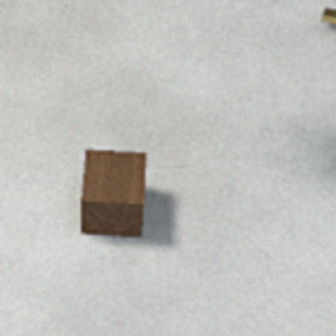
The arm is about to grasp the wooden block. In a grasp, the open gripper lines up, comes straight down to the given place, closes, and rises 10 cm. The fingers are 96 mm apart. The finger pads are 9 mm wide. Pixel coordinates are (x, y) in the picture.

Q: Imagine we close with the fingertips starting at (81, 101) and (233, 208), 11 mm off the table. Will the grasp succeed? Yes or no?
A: No
